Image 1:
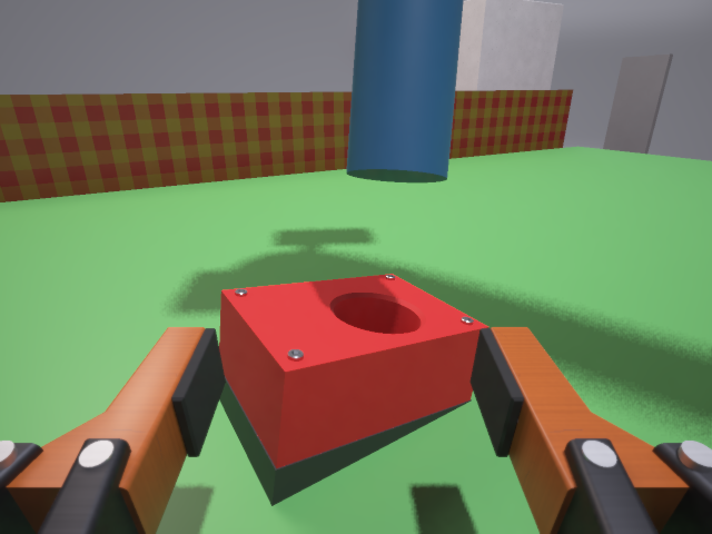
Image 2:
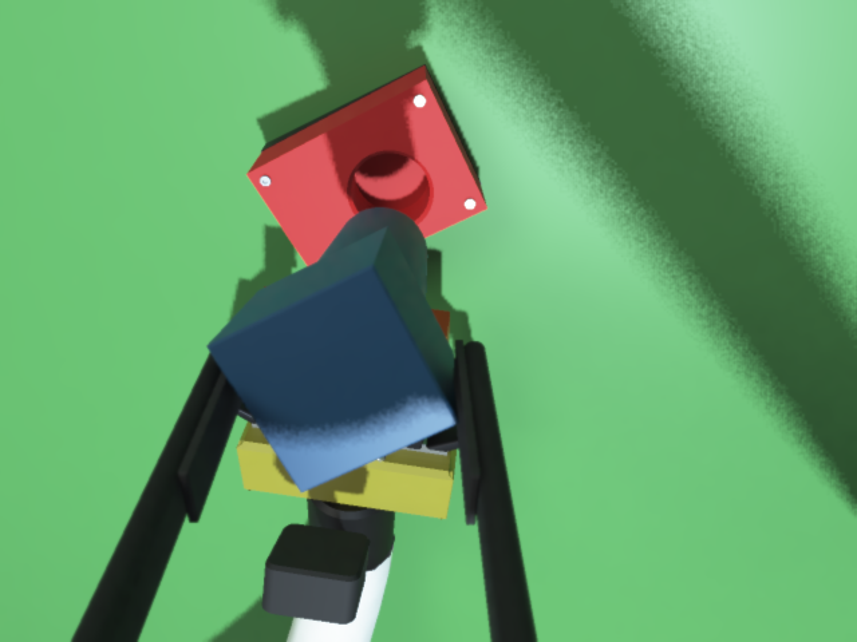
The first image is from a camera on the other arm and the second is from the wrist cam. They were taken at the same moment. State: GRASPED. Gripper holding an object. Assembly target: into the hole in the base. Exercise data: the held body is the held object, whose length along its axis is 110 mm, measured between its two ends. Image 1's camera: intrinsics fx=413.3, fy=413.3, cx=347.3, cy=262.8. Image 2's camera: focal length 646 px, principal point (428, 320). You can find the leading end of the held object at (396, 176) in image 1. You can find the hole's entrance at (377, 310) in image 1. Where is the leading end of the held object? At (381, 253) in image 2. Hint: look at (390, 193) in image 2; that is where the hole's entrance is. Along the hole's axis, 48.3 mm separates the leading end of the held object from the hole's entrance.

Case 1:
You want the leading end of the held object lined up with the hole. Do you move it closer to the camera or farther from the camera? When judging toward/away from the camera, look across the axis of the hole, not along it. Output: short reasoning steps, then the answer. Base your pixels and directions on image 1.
Image 1: leading end at (396, 176), hole at (377, 310)
Image 2: leading end at (381, 253), hole at (390, 193)
Let g be the gap along the axis, d the offset away from image 1's camera, and s the offset to the right in image 1
s ≈ -0.9 mm
In image 1 it looks 42.6 mm out along the axis: 0.92 g + 0.4 d = 42.6
In image 2 it looks 20.5 mm out along the axis: 0.34 g - 0.93 d + 0.12 s = 20.5
Solving: g = 48.3 mm, d = -4.5 mm
Answer: farther

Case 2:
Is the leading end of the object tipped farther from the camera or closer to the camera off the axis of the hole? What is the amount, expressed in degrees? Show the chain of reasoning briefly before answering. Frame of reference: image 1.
If it were straight, the object would be seen about 85° from end-on
It's seen about 97° from end-on
Its back end leans 97 - 85 = 12° farther from the camera, so its leading end points closer to the camera
Answer: closer, 12°

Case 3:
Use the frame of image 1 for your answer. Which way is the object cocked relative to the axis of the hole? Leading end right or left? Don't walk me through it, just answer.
right

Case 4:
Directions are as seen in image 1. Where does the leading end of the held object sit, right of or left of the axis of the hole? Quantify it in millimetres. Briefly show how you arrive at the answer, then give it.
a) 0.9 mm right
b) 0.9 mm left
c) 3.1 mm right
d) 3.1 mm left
Leading end at (396, 176), hole at (377, 310)
Gap along the axis ≈ 48.3 mm
Pushed straight in, it lands at (374, 315)
Its miss has a component of 2.6 px left
Scale that way ≈ 2.82 px/mm
Offset = 2.6 / 2.82 = 0.9 mm
Answer: b
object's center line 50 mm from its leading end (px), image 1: (409, 10)
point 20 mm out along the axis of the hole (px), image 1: (386, 258)
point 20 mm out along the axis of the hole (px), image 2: (389, 211)
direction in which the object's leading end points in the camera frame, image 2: [0.01, -0.32, 0.95]
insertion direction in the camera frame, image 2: [-0.02, -0.51, 0.86]
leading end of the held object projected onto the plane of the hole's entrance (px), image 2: (385, 203)
